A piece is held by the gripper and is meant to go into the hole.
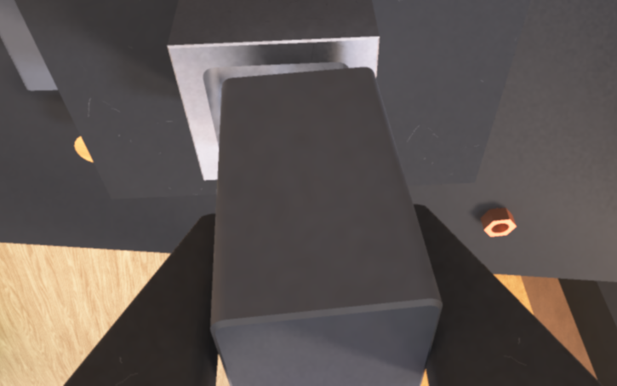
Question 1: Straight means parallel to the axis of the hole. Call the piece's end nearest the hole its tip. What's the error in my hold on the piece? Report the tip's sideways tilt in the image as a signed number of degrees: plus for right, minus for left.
-3°
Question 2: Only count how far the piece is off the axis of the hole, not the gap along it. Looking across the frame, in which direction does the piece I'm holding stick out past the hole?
To the right.
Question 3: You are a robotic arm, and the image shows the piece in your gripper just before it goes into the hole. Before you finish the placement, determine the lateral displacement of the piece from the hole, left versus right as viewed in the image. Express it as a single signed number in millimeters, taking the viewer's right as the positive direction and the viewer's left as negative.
+4.6 mm
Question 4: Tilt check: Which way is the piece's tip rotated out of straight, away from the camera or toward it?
The tip is rotated 3° away from the camera.
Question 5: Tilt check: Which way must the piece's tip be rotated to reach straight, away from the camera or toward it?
The tip must be rotated 3° toward the camera.
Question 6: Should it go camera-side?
No.
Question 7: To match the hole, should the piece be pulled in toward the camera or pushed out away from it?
Pushed out
